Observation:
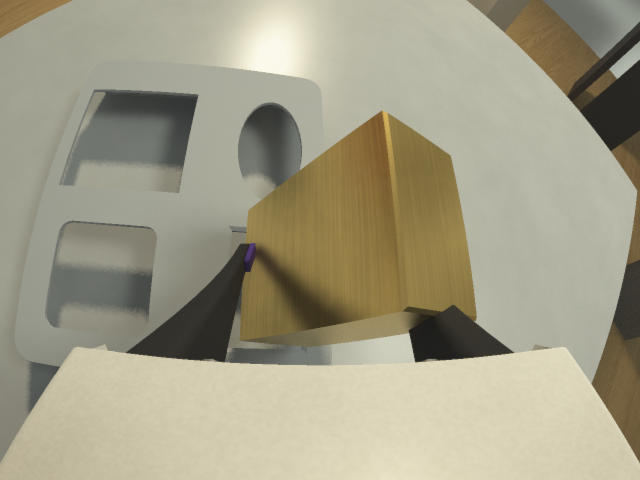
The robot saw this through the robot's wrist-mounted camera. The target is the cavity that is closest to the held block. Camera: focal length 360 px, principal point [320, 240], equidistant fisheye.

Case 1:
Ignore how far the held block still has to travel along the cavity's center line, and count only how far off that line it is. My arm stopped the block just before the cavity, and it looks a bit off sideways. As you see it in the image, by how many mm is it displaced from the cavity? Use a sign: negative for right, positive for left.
-3 mm

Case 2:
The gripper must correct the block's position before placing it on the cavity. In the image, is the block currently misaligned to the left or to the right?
To the right

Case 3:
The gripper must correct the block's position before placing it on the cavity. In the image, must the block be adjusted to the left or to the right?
To the left

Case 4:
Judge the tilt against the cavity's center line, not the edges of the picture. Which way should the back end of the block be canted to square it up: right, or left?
It should be canted left.

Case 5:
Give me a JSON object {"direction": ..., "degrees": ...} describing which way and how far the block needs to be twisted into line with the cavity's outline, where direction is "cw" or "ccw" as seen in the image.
{"direction": "ccw", "degrees": 2}

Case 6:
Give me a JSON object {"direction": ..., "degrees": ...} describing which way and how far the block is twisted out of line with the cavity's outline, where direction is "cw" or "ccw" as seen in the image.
{"direction": "cw", "degrees": 2}

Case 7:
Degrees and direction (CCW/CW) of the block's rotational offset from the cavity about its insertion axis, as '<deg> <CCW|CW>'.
2 CW
